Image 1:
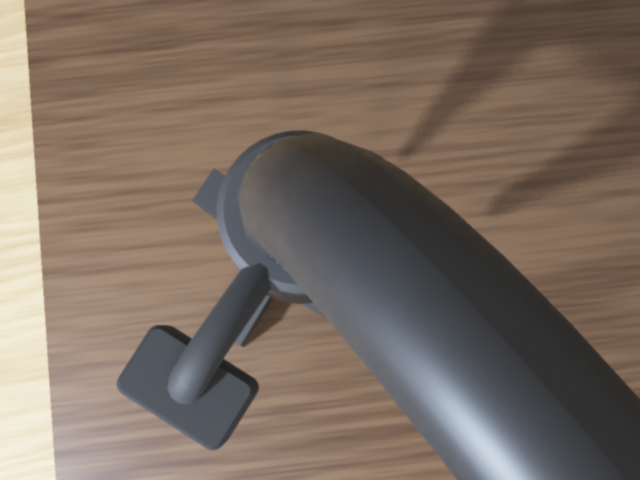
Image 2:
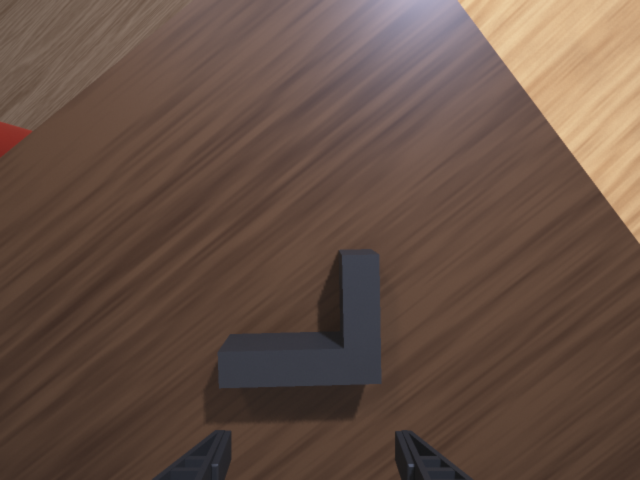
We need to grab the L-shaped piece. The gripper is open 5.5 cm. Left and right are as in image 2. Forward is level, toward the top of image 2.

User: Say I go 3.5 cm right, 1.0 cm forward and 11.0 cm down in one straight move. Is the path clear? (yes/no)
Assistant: no
